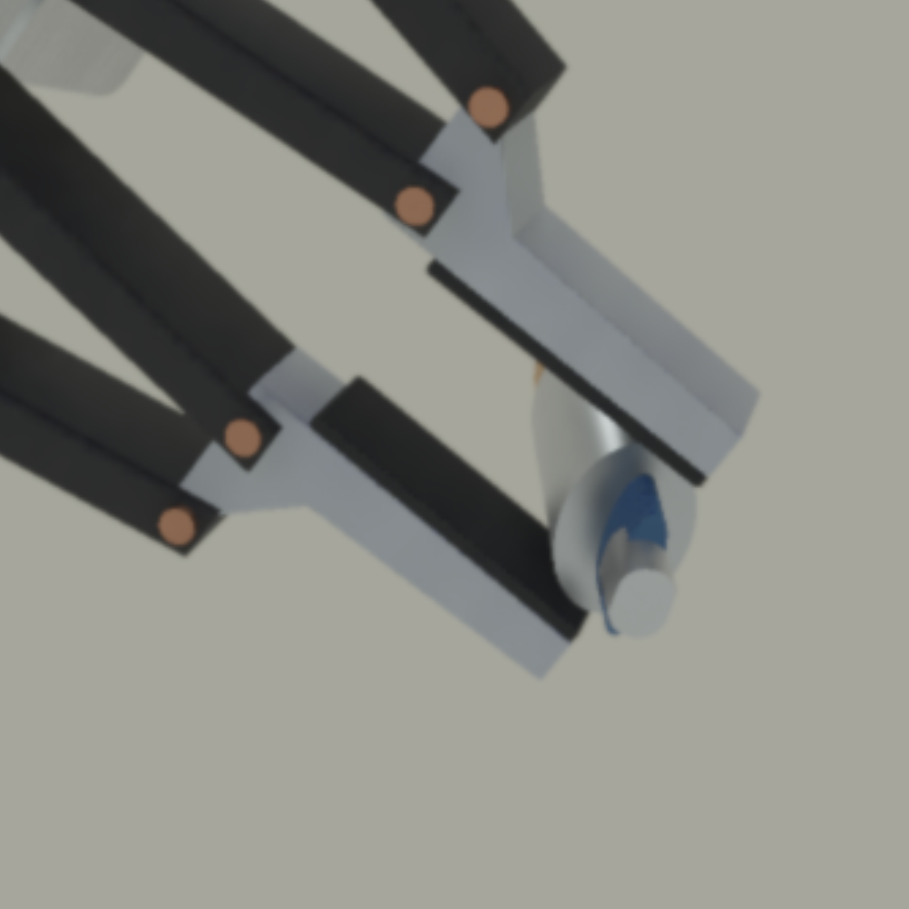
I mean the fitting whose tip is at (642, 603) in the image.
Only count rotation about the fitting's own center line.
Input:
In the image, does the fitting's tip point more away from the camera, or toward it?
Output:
toward
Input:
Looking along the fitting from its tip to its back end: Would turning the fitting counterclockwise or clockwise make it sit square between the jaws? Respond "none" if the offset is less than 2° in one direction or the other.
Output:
clockwise
